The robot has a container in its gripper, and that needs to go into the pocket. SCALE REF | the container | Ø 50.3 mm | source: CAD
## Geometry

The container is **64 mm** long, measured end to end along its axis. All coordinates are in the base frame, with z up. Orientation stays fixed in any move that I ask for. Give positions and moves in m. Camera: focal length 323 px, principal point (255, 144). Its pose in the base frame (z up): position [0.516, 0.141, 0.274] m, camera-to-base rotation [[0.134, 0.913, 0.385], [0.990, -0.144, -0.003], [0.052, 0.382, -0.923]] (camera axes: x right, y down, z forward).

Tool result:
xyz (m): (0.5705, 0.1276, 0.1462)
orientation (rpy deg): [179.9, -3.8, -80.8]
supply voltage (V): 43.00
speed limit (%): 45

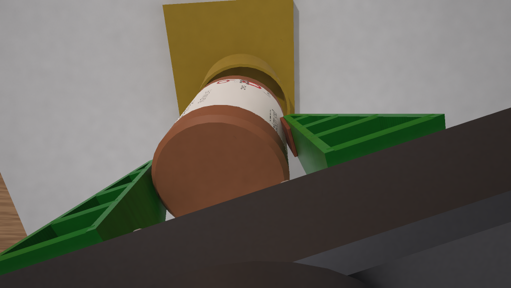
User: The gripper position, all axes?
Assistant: (0.5705, 0.1276, 0.1462)

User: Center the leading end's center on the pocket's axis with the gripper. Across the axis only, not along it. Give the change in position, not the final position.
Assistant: (-0.0004, 0.0032, 0.0000)

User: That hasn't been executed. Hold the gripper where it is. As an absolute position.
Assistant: (0.5705, 0.1276, 0.1462)
